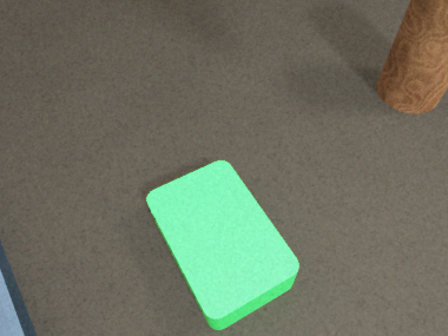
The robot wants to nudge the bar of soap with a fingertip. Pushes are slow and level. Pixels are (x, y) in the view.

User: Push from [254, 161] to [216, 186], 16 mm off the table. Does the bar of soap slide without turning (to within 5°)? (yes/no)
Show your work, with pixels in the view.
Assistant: In the view, it goes mostly left.
The center of mass is at [219, 239].
The push's line passes above the center of mass.
Pushing left, above the center of mass, turns it counterclockwise.
Answer: no
